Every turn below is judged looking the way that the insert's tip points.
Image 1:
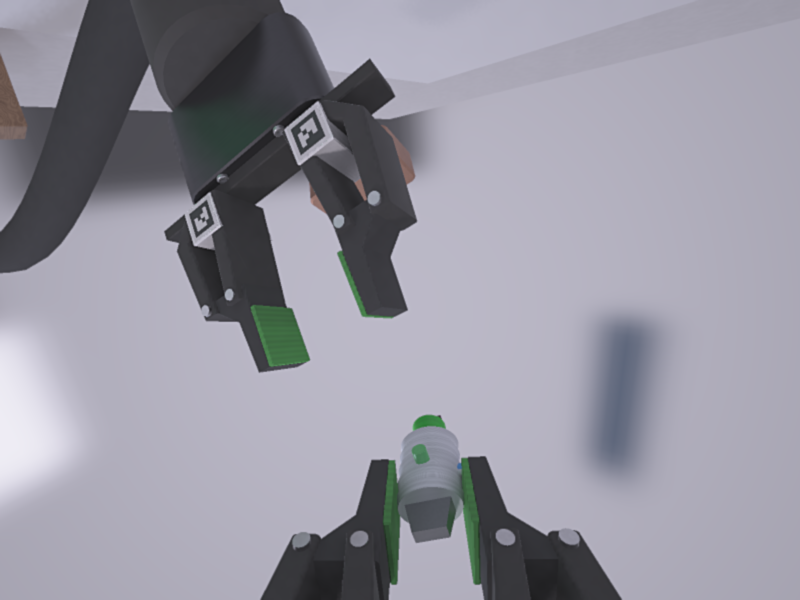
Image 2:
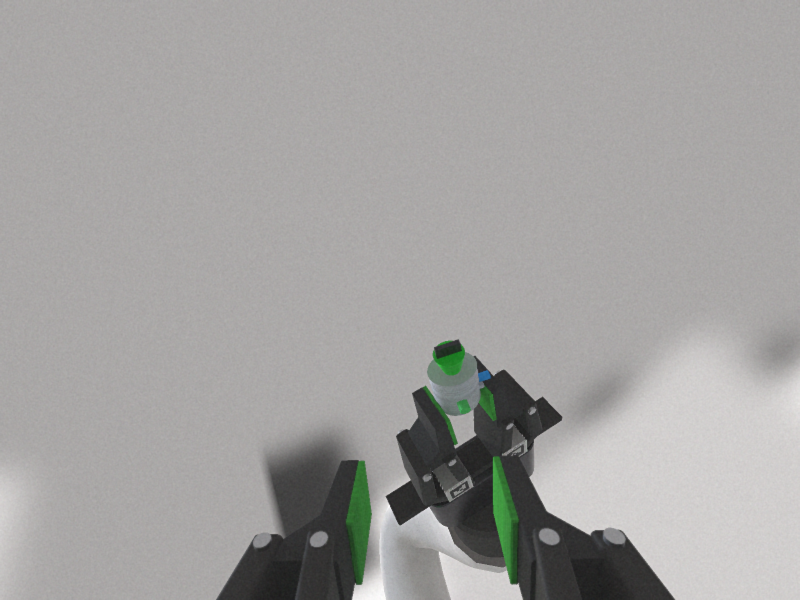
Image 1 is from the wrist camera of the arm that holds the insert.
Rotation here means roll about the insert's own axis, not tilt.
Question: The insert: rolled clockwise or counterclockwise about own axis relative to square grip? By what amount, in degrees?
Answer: counterclockwise, 13.6°
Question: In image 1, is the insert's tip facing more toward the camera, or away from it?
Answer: away
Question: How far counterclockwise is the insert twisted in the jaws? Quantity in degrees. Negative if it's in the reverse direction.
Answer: 13.6
